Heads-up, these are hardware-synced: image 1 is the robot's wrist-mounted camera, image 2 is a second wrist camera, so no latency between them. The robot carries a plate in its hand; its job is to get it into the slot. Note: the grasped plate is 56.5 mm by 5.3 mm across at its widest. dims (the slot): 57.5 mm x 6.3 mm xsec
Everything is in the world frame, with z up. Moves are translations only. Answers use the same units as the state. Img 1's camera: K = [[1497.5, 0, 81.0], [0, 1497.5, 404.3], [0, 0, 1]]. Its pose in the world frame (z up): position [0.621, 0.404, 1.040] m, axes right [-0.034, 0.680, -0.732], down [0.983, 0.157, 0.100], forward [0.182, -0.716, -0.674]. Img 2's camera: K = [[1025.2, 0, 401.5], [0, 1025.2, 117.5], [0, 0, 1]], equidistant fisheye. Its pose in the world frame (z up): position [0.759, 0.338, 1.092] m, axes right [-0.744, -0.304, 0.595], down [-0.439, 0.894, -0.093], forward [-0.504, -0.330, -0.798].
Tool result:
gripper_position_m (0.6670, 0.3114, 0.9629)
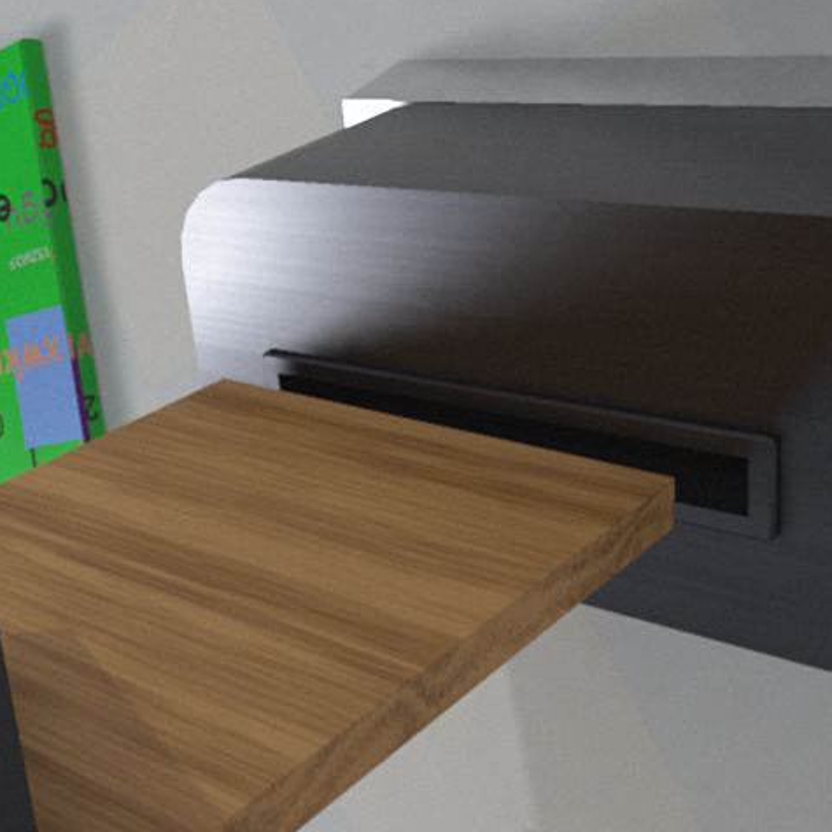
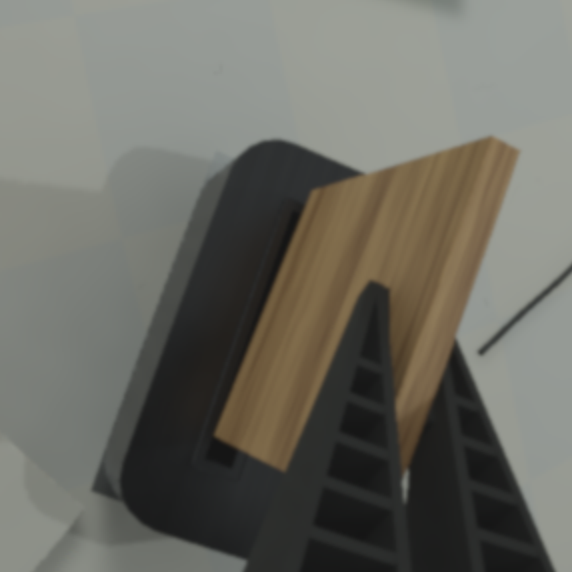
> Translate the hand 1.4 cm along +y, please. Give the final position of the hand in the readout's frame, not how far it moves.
(0.6670, 0.3254, 0.9629)
